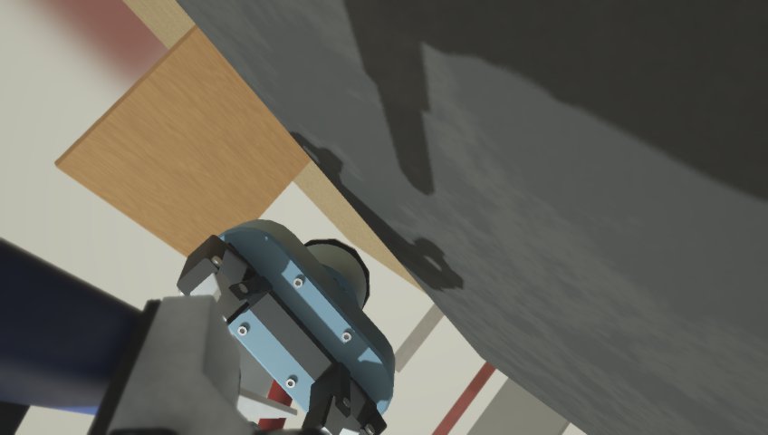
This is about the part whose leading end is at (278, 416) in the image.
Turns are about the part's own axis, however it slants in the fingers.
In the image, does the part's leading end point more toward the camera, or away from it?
away
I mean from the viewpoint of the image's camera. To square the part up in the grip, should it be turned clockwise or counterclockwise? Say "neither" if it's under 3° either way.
neither
